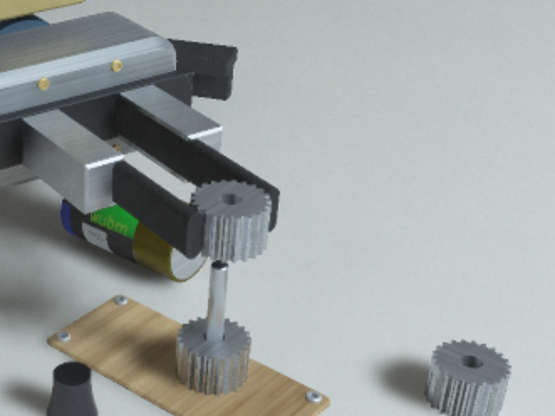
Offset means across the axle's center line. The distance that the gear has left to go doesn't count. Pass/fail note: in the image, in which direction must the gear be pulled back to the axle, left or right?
Left
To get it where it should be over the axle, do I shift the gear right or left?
left
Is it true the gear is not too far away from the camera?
Yes
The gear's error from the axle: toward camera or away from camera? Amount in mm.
Toward camera, 2 mm.
